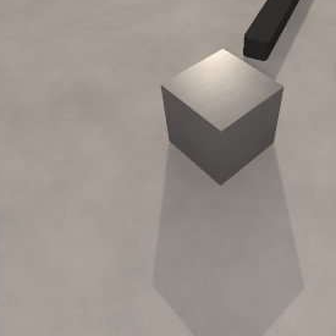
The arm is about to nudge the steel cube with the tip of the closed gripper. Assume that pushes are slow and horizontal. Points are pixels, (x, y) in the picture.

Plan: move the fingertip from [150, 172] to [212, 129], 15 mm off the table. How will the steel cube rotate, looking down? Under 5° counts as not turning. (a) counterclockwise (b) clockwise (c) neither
c
